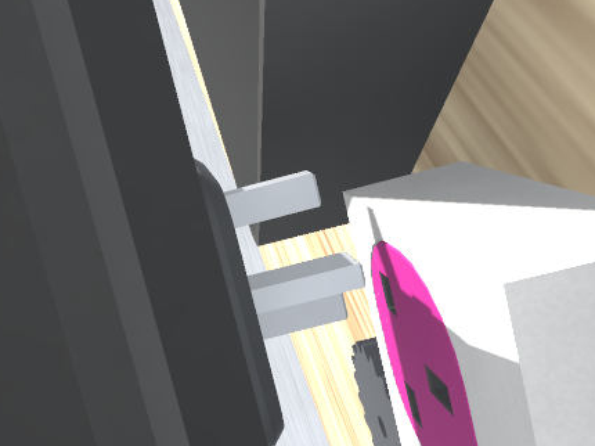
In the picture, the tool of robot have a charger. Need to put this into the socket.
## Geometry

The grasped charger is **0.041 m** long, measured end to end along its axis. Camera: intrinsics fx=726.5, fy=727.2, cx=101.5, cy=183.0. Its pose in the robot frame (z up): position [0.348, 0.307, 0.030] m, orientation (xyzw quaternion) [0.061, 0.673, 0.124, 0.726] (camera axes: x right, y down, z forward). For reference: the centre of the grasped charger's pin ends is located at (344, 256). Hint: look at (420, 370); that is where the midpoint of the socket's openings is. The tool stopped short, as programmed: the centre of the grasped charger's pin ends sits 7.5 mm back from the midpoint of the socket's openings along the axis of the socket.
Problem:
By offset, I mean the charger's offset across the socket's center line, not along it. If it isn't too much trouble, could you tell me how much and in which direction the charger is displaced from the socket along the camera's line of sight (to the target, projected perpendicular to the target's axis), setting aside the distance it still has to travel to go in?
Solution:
5.6 mm toward the camera
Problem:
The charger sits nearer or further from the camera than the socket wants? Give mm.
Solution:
Nearer, 5.6 mm.
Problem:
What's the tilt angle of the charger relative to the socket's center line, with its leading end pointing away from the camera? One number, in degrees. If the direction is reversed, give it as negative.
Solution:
0.3
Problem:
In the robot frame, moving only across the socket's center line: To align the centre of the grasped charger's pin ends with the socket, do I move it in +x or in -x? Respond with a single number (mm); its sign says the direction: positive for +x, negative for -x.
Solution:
-1.8
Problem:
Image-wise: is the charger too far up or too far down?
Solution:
Too far up
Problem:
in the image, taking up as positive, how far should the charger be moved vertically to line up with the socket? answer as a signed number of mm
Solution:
-21.3 mm
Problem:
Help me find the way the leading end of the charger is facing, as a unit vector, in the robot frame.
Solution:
[0.01, 0.00, -1.00]
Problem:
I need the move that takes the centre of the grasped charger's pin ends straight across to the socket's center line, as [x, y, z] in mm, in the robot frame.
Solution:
[-1.8, 22.0, 0.0]
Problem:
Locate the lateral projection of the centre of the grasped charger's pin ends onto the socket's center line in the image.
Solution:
(377, 380)
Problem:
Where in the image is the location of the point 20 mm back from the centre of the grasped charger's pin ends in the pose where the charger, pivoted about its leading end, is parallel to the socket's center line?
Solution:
(230, 284)
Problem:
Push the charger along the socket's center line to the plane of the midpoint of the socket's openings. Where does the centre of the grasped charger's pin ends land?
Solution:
(387, 245)
